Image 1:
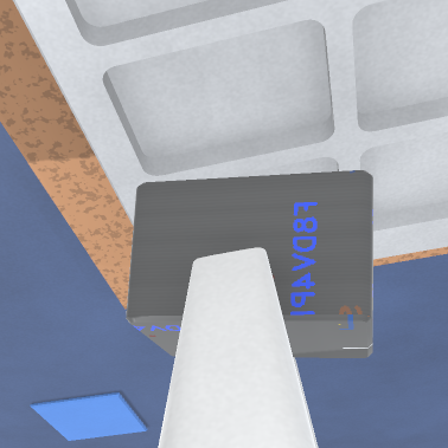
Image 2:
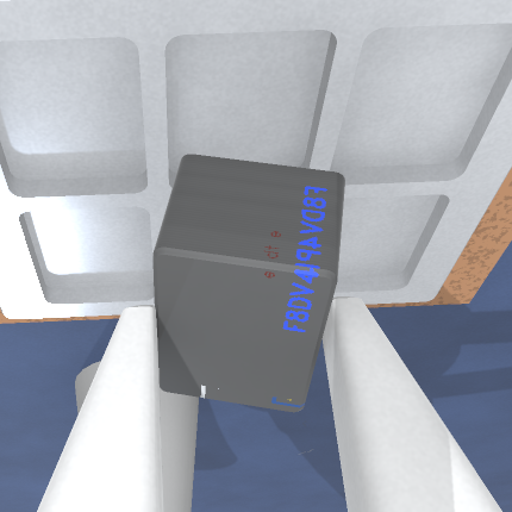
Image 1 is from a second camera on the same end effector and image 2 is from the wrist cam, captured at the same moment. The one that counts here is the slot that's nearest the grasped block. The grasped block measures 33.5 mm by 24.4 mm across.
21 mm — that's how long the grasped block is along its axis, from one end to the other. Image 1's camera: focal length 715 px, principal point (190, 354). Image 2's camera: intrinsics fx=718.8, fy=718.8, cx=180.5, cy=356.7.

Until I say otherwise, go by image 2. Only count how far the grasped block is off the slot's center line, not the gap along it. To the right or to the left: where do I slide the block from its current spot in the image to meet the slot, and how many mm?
To the right, 1 mm
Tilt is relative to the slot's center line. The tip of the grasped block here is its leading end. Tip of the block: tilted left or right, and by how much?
Right by 12°
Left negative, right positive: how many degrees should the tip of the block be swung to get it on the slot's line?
-12°
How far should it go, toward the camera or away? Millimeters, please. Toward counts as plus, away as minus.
+4 mm
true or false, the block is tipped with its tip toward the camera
false
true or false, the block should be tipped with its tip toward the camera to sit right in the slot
true
